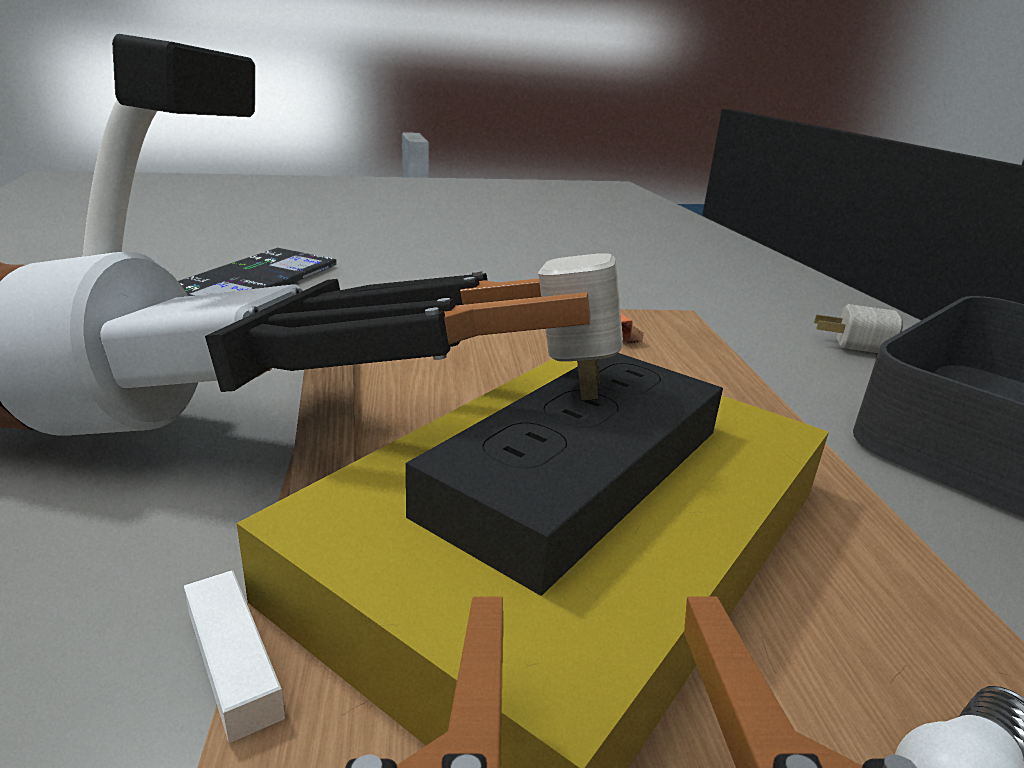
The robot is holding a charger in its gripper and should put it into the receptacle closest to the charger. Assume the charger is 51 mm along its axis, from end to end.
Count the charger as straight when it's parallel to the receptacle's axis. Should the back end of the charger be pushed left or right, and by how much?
Right, 13°
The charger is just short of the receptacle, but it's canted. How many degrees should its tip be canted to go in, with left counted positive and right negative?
+13°
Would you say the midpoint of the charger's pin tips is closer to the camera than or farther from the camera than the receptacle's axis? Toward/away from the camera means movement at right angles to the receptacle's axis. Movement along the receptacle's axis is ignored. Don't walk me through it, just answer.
farther
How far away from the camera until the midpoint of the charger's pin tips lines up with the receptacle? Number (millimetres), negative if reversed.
-9.8
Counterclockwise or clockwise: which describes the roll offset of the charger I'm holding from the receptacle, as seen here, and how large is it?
Counterclockwise, 28°.
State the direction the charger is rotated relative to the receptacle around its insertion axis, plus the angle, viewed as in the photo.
counterclockwise, 28°
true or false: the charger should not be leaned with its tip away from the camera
false
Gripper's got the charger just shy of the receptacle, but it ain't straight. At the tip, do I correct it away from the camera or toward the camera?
Away
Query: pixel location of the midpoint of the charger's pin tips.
(591, 393)
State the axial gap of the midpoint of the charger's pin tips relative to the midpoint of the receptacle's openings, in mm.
1.5
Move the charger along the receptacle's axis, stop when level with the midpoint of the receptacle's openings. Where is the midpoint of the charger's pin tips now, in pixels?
(590, 397)
